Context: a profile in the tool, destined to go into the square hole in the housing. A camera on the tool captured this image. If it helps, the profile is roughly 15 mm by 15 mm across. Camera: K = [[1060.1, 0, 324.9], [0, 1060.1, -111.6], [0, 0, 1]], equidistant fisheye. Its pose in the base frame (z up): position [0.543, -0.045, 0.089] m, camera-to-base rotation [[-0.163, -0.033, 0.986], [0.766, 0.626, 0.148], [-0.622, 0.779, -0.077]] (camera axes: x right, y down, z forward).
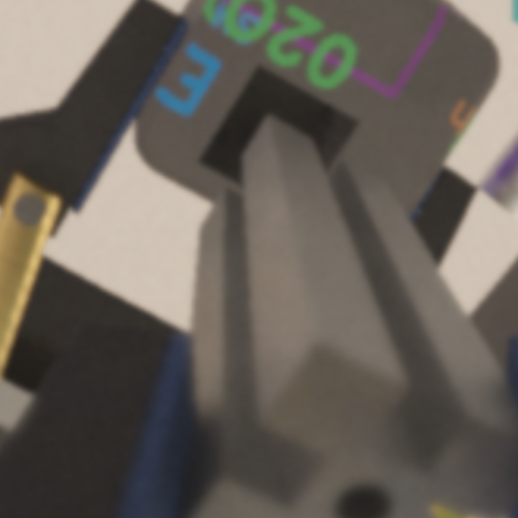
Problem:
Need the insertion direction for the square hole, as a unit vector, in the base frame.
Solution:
[1.00, 0.00, -0.08]
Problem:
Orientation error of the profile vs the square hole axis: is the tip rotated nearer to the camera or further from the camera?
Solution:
further
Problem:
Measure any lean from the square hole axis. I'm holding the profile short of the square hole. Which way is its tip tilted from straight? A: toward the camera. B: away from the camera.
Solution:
B
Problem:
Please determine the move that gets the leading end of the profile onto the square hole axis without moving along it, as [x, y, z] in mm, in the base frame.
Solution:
[0.0, 0.0, 0.0]
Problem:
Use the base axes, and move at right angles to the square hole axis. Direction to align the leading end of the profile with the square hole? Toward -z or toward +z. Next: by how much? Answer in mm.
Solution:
0.0 mm
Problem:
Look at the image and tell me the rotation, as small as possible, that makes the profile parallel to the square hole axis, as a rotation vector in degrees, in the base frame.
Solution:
[0, 5, -6]
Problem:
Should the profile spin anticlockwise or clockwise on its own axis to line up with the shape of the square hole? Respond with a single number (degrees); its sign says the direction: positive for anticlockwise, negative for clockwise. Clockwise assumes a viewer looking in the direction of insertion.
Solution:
0
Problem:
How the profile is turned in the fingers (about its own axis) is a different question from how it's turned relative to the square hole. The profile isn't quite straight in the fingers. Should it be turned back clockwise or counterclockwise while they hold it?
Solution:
It should be turned back counterclockwise, 31 degrees.
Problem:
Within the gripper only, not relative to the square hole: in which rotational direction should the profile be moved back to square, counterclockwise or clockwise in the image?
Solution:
Counterclockwise
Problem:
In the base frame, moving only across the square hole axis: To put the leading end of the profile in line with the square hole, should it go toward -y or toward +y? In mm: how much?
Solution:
0.0 mm
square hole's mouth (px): [278, 142]
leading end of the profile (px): [292, 204]
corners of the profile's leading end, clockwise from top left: [268, 114], [384, 180], [314, 290], [198, 226]
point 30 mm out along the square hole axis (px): [299, 237]
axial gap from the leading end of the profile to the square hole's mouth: 21.1 mm
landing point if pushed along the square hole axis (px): [278, 142]
